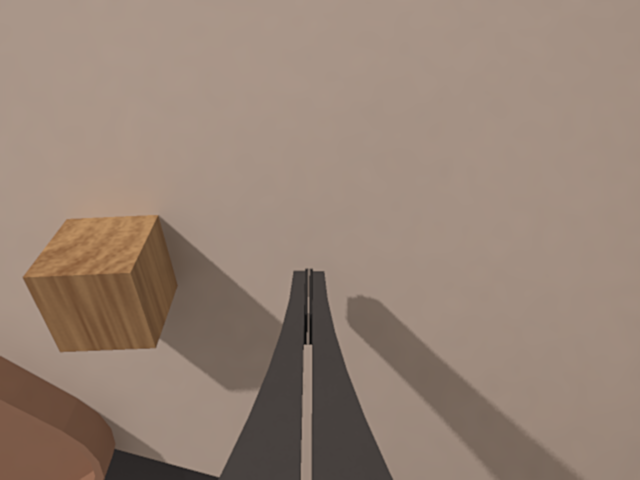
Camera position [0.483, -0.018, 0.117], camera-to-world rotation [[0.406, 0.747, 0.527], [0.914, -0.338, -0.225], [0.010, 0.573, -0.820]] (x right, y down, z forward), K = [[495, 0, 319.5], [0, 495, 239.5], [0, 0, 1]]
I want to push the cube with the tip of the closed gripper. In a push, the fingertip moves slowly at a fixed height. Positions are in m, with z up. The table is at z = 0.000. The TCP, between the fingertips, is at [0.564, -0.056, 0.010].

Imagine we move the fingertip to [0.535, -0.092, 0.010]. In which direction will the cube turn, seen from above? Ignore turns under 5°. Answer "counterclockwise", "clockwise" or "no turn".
counterclockwise

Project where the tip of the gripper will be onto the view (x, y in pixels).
[141, 251]

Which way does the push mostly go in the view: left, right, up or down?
left

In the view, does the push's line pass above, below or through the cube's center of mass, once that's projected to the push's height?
Above it
